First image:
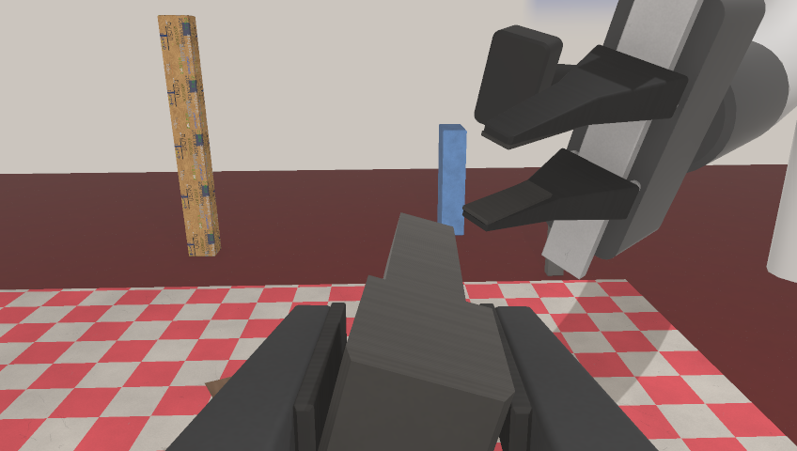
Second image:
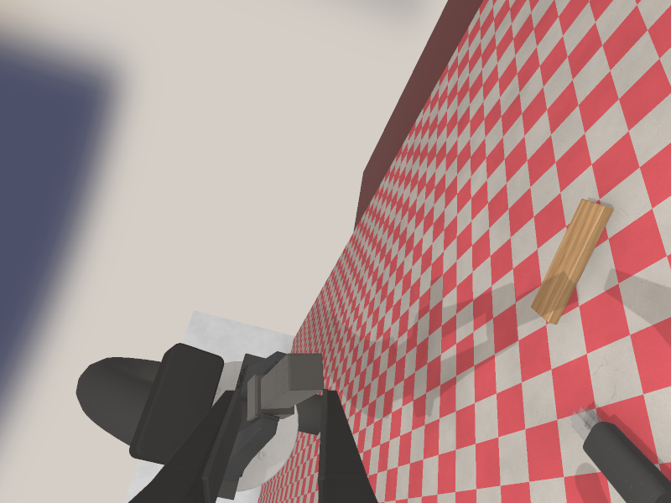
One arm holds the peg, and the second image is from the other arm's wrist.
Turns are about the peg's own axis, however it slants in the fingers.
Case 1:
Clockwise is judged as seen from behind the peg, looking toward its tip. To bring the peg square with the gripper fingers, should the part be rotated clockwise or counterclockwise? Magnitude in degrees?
15.1° counterclockwise
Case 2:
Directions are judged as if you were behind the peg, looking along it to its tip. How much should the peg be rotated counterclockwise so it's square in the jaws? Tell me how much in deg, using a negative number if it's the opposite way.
15.1
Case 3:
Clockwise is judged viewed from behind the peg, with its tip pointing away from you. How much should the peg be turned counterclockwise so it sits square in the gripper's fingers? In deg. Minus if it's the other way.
15.1
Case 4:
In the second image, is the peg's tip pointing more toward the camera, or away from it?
Toward
